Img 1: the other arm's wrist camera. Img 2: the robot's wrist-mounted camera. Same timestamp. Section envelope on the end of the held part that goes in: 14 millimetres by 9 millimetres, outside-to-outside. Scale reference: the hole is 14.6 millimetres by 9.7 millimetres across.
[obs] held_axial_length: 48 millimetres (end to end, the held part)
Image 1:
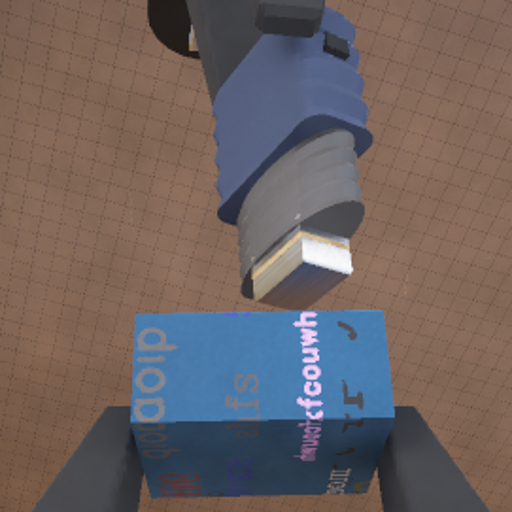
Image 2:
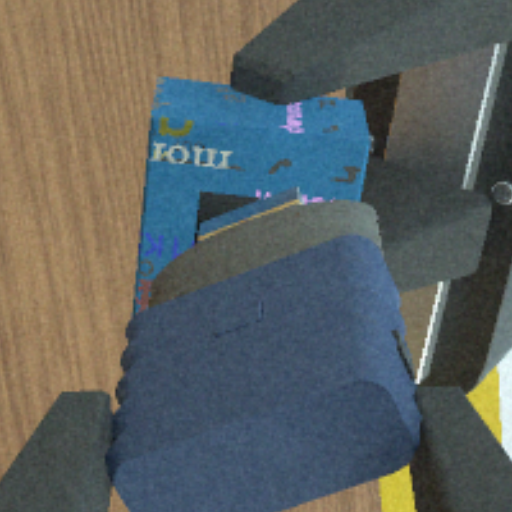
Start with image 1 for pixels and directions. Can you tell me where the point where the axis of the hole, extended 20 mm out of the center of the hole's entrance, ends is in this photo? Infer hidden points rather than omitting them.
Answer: (264, 248)
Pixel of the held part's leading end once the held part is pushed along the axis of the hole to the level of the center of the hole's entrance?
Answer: (306, 355)
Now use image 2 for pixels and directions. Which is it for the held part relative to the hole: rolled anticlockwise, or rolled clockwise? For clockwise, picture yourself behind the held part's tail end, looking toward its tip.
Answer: Anticlockwise
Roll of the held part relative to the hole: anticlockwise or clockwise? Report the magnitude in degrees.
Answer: 30.8 degrees anticlockwise
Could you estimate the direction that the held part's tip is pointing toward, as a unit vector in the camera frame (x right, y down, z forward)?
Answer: [-0.03, -0.50, 0.87]
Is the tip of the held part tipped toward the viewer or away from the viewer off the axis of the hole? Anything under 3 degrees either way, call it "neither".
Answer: neither
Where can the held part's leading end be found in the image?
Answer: (261, 230)
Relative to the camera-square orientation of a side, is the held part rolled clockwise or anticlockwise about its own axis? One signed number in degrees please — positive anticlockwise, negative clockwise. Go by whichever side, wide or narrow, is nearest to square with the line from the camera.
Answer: 23.2
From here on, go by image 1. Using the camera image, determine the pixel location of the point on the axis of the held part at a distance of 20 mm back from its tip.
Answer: (292, 185)
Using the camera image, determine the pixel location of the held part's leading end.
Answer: (302, 288)
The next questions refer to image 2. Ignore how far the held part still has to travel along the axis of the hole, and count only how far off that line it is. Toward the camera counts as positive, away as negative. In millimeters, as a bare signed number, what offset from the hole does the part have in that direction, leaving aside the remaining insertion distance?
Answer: 5
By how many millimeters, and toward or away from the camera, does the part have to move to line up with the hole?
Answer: 5 mm away from the camera.
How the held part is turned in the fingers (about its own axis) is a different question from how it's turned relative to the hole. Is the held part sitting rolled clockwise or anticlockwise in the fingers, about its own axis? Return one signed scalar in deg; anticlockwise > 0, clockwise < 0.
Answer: 23.1
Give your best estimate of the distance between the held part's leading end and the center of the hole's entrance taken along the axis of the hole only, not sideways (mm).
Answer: 12
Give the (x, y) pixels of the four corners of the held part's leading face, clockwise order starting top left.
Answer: (202, 222), (295, 186), (320, 239), (229, 273)
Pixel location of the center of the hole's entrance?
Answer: (247, 227)
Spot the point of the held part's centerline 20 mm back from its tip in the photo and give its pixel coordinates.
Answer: (262, 312)
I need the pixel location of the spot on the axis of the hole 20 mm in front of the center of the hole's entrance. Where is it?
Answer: (246, 297)
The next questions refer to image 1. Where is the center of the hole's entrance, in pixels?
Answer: (268, 359)
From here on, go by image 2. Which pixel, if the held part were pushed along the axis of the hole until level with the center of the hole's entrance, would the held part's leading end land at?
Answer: (261, 193)
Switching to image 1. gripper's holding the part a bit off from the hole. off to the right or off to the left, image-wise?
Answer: to the right
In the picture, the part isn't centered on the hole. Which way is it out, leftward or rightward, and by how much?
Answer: Rightward, 6 mm
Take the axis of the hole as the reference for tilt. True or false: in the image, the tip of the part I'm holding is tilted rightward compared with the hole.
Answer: True
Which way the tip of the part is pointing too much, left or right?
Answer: It points too much to the right.
